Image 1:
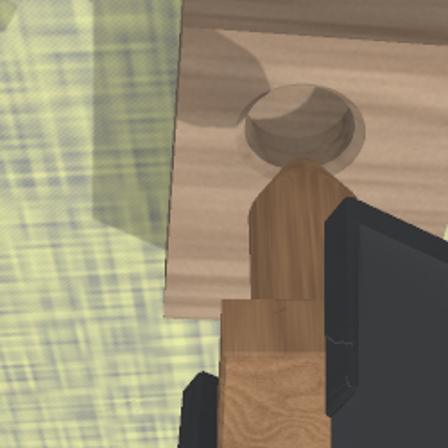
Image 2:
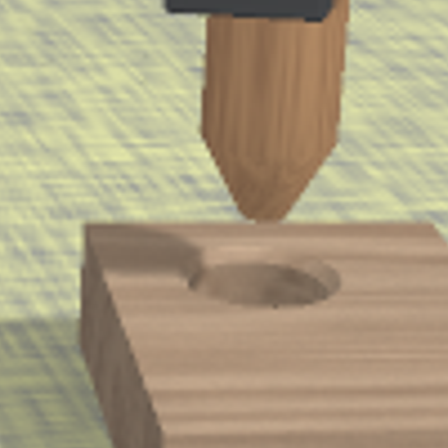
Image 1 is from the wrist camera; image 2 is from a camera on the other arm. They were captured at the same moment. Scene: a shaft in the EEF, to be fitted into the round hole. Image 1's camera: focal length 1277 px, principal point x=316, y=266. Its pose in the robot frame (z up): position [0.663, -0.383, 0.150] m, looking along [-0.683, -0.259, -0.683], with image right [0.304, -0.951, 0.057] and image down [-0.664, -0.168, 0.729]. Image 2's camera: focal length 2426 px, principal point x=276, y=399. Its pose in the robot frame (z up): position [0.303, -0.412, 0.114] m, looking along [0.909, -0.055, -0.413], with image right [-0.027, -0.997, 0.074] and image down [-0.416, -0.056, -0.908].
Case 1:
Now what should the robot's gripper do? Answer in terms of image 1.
It's lined up and straight, so slide it straight in.
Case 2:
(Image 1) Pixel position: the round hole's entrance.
x=300, y=135
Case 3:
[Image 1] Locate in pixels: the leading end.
x=301, y=171
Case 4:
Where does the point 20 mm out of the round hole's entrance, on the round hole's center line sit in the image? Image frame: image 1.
x=307, y=237
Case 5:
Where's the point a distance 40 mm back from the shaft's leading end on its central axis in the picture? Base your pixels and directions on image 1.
x=319, y=408
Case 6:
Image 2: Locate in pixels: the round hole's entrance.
x=259, y=275
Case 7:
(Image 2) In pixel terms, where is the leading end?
x=262, y=213
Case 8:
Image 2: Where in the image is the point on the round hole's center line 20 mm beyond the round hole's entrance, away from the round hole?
x=272, y=102
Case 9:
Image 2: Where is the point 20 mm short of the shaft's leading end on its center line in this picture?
x=276, y=36
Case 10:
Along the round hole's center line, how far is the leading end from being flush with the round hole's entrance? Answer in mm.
7.4 mm
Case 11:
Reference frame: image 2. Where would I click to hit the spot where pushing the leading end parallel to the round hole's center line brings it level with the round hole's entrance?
x=258, y=276
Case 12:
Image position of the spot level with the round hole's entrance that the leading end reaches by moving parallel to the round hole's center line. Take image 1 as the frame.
x=299, y=135
